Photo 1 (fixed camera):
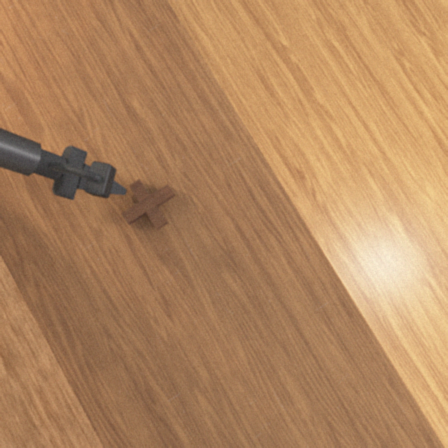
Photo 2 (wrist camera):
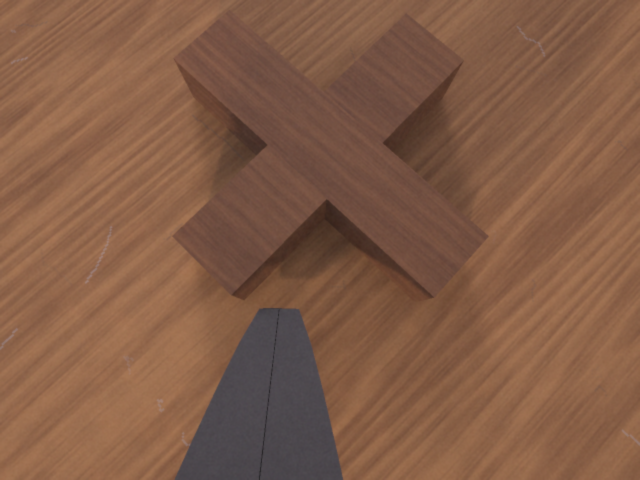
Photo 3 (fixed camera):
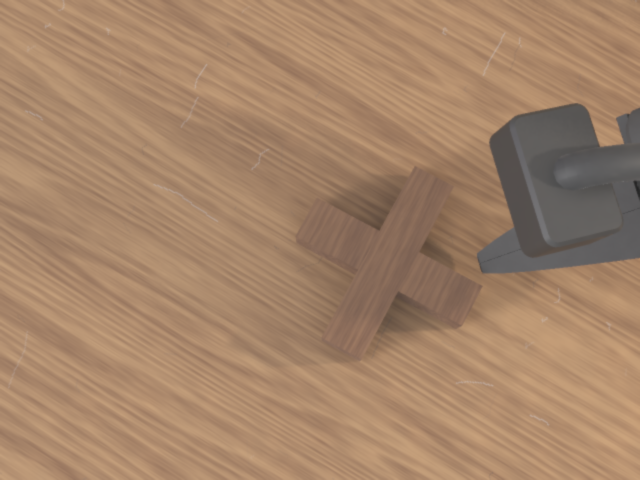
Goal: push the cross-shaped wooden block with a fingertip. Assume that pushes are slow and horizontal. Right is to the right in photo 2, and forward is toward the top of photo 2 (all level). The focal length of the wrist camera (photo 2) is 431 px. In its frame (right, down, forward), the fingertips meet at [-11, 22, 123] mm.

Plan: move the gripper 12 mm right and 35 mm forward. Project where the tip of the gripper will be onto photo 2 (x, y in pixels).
[323, 198]

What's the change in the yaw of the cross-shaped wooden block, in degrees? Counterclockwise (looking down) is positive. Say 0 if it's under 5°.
0

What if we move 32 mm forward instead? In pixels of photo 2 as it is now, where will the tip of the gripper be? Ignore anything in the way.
[282, 209]
